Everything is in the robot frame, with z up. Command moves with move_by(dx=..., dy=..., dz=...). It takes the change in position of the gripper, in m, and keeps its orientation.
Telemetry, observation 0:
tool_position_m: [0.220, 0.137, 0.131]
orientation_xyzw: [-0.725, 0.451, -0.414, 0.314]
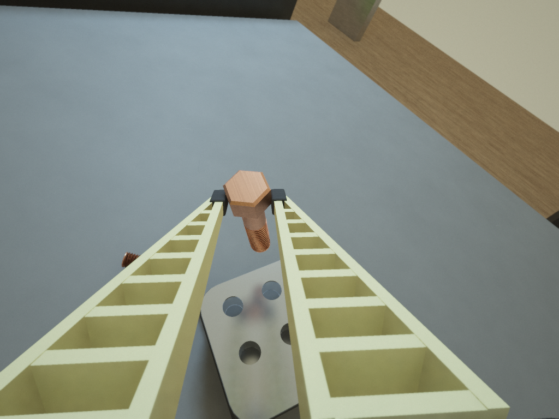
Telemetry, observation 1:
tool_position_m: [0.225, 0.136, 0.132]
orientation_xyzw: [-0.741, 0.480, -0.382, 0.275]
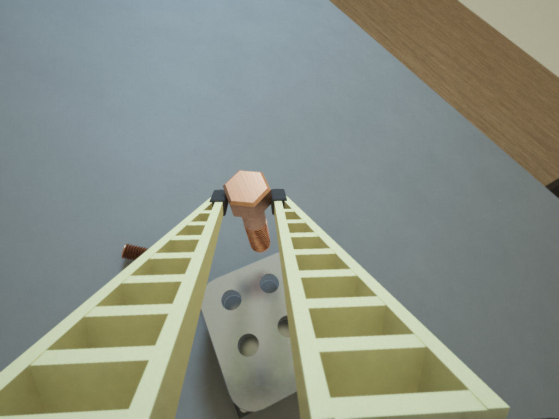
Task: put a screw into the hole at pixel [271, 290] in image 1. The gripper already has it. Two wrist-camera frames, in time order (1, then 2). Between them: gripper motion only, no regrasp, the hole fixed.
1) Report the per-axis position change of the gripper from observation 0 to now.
[0.005, -0.001, 0.001]
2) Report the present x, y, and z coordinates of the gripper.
[0.225, 0.136, 0.132]
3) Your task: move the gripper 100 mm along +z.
move_by(dx=0.000, dy=0.000, dz=0.100)
